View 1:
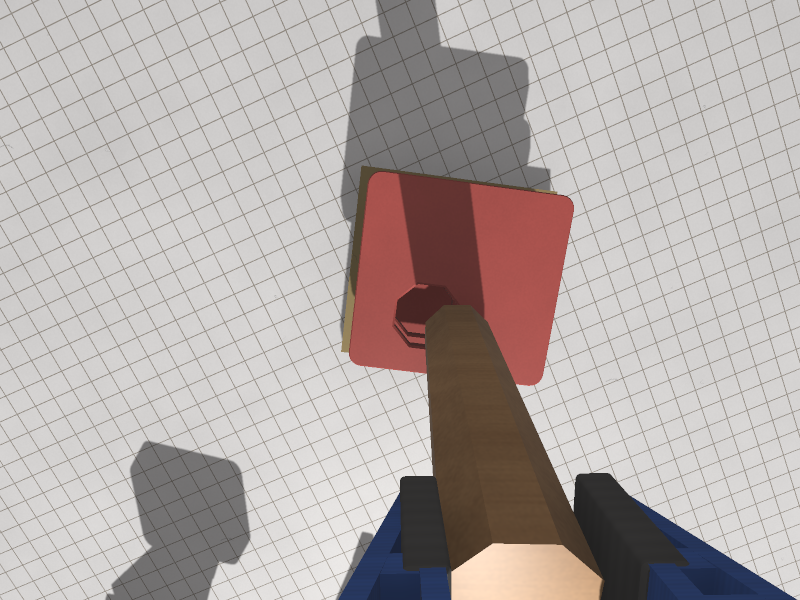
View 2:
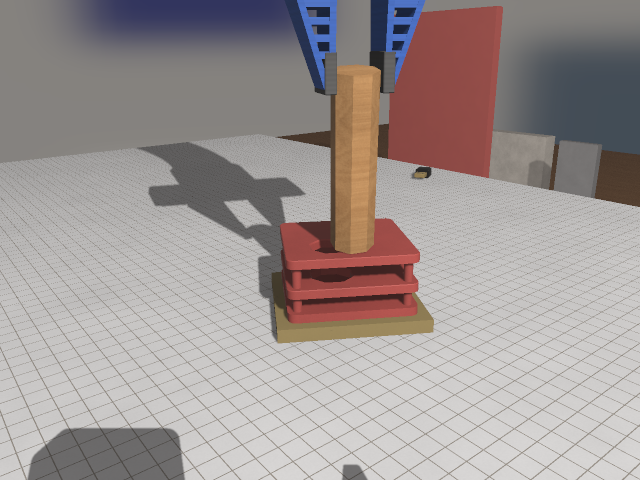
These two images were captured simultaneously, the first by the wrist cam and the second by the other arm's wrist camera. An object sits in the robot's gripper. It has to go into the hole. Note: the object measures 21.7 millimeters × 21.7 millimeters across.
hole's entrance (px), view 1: (427, 316)
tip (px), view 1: (456, 334)
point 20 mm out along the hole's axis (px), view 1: (432, 329)
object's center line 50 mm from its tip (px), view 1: (476, 419)
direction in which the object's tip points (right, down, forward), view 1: [0.03, -0.33, 0.94]
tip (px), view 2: (352, 243)
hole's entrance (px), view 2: (331, 245)
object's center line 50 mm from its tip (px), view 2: (353, 156)
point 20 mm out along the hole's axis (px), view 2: (331, 210)
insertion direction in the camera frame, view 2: [0.01, 0.95, 0.32]
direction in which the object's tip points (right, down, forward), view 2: [0.01, 0.87, 0.49]
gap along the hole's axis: 2 mm
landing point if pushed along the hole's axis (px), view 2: (352, 247)
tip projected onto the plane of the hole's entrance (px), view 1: (455, 332)
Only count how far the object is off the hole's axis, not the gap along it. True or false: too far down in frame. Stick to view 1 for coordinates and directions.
True
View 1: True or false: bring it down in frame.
False
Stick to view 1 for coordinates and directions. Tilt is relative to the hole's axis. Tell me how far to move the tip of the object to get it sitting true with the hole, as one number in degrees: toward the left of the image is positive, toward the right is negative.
3°
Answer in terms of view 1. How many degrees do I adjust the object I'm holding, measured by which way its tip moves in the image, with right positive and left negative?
-3°
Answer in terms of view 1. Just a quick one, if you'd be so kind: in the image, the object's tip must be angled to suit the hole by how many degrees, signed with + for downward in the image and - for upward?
+10°
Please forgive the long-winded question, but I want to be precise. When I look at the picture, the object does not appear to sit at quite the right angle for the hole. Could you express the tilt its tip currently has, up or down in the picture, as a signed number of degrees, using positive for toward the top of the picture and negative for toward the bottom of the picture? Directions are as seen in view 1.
+10°
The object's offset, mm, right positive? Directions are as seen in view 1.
10 mm
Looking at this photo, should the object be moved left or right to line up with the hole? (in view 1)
It should be moved left.
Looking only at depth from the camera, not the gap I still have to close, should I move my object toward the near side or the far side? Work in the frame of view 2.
Toward the far side.
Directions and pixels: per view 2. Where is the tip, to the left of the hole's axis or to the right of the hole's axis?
right
